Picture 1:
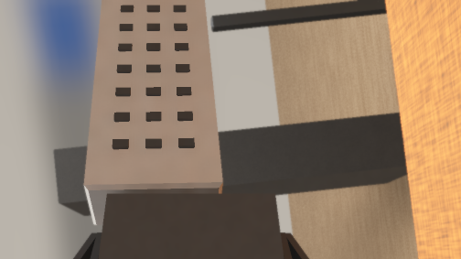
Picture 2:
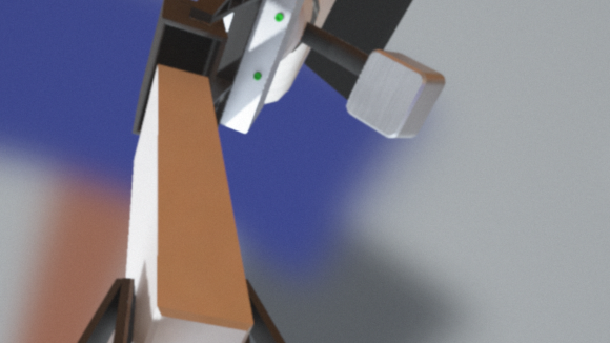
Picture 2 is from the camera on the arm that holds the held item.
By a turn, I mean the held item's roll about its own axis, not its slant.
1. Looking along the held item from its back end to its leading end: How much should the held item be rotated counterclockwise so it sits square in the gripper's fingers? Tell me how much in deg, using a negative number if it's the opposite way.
15.2
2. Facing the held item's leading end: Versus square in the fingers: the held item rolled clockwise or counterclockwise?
Counterclockwise
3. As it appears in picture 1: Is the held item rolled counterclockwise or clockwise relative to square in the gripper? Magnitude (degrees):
Counterclockwise, 15.2 degrees
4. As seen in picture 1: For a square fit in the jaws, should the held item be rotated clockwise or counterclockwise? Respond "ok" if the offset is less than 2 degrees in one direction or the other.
Clockwise
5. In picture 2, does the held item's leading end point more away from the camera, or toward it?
Away
